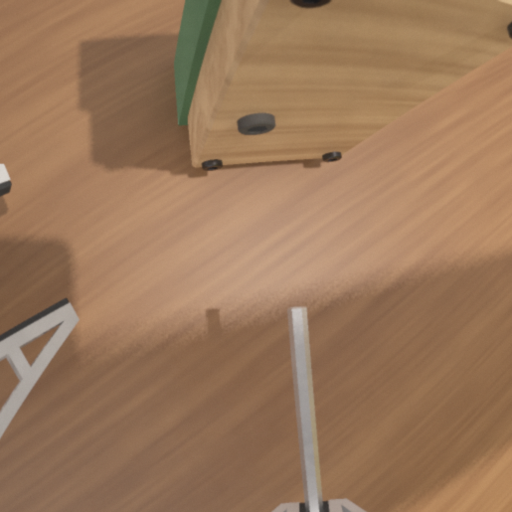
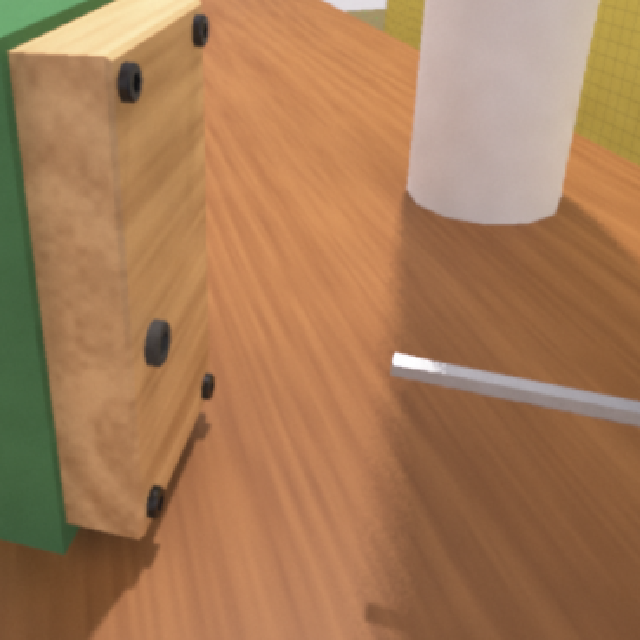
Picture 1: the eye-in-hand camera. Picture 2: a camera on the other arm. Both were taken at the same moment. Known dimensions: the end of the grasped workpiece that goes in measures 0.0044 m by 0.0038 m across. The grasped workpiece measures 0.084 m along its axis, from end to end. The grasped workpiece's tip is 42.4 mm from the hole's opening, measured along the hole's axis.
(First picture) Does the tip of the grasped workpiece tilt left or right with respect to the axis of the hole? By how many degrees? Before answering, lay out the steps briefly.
Tip at (296, 307)
30 mm back along its center line: (307, 432)
If it were straight, that would be at (316, 430)
The difference has a component of 9.7 px left
At about 4.21 px/mm, that's 9.7 / 4.21 = 2.3 mm
Its rear end leans asin(2.3 / 30) = 4° that way, so its tip points right
=> Right, 4°
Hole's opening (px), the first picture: (257, 129)
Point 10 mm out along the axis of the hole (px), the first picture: (262, 170)
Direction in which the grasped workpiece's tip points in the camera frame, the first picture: [-0.08, -1.00, 0.01]
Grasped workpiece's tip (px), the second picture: (392, 364)
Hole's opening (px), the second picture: (164, 344)
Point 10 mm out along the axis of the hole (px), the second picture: (214, 351)
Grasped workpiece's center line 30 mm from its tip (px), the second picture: (575, 401)
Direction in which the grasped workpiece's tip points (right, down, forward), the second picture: [-0.93, -0.14, 0.35]
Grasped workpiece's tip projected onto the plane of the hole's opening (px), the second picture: (169, 332)
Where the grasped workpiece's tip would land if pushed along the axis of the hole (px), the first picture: (270, 127)
